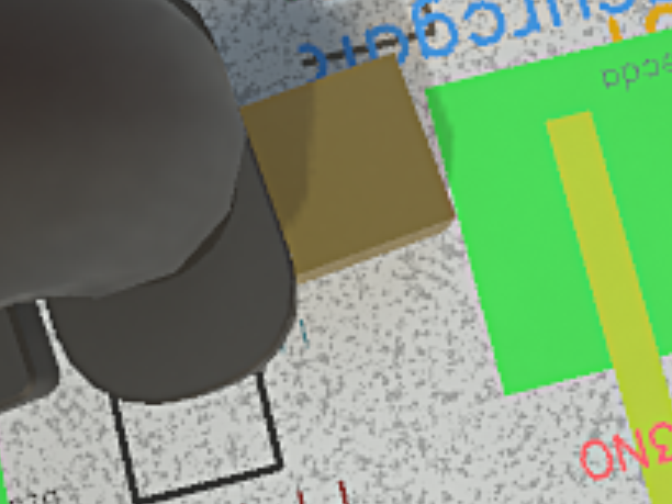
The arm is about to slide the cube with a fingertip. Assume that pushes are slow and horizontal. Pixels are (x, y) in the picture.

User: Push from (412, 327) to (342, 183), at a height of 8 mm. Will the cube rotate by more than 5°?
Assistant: No
